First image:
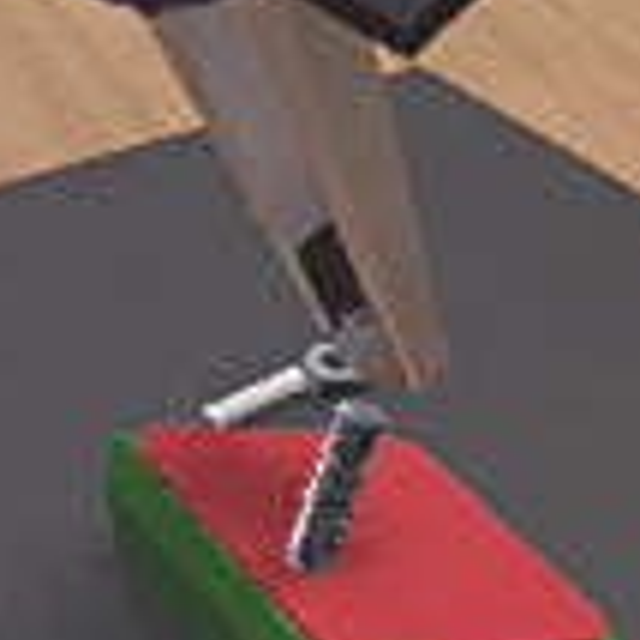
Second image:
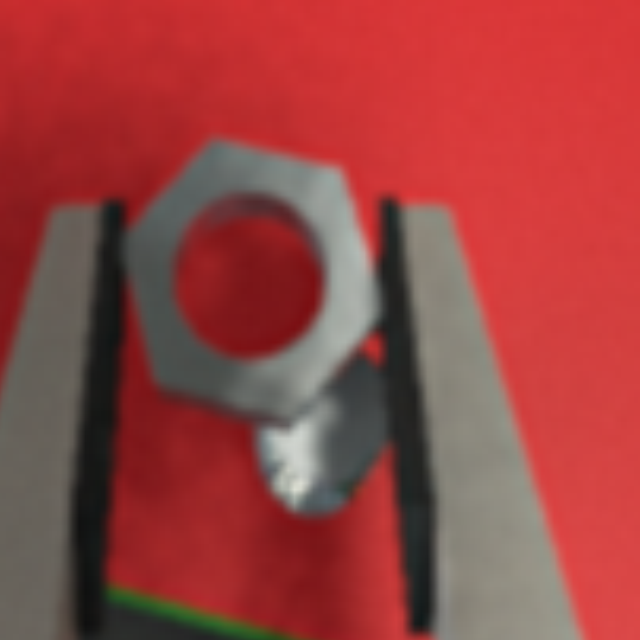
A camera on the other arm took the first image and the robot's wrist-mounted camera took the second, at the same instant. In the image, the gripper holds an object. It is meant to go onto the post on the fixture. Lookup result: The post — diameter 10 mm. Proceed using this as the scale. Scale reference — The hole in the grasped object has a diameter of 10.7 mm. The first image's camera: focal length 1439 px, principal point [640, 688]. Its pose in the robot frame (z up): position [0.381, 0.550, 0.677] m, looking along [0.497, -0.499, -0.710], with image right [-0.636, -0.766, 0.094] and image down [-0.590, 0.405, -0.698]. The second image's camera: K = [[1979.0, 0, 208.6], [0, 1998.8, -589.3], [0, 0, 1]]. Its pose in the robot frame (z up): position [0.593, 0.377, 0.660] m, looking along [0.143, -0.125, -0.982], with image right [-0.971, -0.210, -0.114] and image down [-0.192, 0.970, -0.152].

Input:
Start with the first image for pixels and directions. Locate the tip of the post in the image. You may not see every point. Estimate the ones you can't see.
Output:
[363, 409]
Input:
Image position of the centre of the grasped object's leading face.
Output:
[375, 367]
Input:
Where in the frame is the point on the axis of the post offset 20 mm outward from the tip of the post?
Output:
[395, 316]
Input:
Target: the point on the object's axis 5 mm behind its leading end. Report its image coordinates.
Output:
[383, 344]
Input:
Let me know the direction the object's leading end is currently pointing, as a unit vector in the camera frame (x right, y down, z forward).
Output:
[-0.40, 0.81, 0.43]
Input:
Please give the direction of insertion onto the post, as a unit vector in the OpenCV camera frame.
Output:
[-0.39, 0.80, 0.45]
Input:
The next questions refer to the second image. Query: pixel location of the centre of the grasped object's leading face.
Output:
[251, 295]
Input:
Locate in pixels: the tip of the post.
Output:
[326, 408]
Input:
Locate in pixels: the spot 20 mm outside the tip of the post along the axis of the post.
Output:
[336, 374]
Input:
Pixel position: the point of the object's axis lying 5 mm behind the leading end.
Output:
[250, 283]
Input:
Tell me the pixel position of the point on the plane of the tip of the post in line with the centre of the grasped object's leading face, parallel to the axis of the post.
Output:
[251, 308]
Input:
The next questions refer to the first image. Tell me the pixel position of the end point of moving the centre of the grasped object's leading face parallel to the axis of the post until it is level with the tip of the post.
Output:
[365, 394]
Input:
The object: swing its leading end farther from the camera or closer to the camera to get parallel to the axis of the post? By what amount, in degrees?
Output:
Farther, 1 degree
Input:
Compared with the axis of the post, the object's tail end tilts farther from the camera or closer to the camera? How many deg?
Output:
Farther, 1 degree
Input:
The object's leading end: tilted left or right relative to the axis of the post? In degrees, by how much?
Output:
Left, 1 degree
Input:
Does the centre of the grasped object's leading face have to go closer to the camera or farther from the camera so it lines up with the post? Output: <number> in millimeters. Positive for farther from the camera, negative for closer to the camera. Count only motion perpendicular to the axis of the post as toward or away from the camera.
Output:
-8.5
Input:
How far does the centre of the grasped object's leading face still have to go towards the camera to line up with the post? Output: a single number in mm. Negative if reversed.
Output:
8.5
